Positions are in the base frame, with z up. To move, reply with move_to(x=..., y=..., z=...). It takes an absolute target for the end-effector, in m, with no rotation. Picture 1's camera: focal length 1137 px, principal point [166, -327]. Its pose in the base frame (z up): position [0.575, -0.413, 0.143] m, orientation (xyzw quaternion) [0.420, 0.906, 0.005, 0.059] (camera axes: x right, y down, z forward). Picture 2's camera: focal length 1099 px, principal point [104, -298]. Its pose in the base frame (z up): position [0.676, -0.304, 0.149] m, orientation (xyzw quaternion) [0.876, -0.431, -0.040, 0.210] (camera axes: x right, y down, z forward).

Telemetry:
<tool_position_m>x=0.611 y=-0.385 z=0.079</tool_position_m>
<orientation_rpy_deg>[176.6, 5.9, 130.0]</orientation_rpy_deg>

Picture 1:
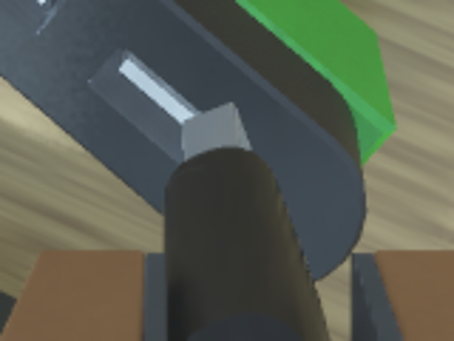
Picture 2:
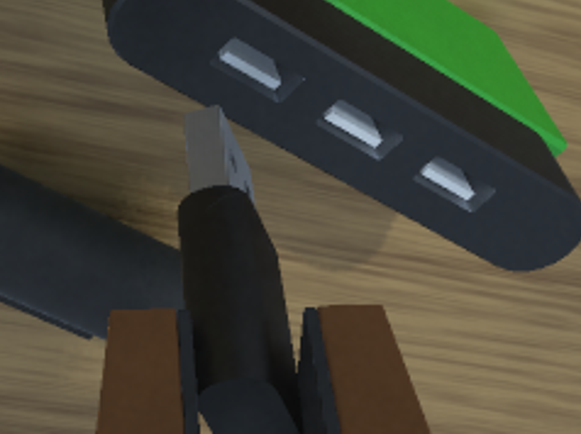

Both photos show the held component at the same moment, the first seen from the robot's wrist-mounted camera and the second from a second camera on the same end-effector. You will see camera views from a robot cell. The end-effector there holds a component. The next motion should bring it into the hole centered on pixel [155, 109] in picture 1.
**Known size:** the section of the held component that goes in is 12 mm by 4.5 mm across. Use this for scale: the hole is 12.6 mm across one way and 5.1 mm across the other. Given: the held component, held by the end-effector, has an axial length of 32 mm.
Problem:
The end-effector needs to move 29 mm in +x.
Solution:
move_to(x=0.640, y=-0.385, z=0.079)
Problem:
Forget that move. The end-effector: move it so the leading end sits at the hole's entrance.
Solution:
move_to(x=0.616, y=-0.391, z=0.068)
